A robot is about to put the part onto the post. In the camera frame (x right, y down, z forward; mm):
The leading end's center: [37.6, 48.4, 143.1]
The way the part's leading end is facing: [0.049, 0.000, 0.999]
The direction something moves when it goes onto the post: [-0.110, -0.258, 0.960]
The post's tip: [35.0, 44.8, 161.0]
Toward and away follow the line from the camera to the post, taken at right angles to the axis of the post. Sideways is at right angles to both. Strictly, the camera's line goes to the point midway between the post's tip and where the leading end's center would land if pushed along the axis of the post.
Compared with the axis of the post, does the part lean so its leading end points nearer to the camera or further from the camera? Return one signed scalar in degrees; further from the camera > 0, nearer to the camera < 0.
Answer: 17.5

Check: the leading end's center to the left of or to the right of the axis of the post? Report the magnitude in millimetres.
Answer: Right, 1 mm

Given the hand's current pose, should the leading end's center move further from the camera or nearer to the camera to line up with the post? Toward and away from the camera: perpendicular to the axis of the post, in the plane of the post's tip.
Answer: Further
